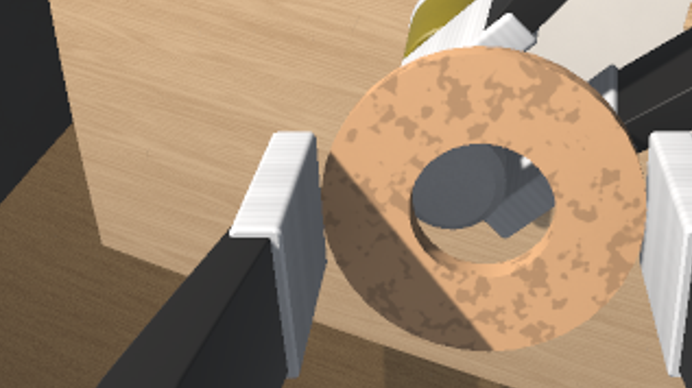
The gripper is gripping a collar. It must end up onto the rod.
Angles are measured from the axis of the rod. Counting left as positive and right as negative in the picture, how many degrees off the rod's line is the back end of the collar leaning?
3.6°

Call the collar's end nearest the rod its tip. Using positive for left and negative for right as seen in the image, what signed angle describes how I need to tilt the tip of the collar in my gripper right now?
3.6°

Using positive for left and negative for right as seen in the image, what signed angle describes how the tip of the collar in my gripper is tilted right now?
-3.6°

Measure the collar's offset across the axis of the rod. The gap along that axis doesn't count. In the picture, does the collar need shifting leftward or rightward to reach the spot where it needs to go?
It needs shifting leftward.

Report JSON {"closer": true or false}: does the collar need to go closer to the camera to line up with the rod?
{"closer": false}

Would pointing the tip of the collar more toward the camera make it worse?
No

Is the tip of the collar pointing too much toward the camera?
No

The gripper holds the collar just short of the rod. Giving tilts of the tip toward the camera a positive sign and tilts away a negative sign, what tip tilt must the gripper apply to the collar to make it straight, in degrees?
+3.8°
